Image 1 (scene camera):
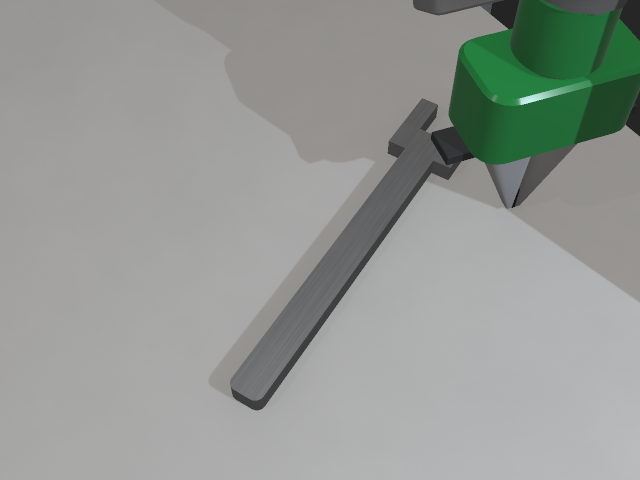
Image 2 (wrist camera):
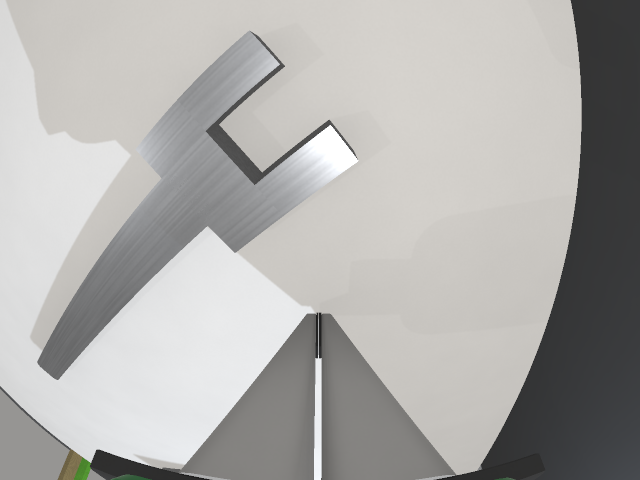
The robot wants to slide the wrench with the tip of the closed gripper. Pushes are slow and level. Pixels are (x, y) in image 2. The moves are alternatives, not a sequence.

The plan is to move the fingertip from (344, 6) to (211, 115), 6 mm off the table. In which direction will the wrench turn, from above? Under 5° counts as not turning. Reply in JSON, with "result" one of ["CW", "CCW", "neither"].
{"result": "neither"}

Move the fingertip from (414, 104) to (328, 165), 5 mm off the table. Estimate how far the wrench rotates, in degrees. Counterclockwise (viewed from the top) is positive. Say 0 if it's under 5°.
0

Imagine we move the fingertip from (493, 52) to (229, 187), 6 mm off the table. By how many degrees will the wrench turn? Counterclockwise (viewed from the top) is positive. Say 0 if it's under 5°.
0

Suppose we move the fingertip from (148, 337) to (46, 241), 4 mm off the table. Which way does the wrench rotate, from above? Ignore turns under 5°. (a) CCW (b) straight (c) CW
c

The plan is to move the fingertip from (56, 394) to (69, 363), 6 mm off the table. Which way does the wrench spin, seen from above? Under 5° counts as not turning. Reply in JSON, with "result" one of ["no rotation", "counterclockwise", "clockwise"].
{"result": "no rotation"}

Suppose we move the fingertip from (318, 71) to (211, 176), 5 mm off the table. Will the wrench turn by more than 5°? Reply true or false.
false

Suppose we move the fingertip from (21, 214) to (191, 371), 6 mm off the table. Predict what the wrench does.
It slides, and turns counterclockwise by about 35° (seen from above).

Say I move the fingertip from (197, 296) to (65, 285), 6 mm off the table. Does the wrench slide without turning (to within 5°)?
Yes
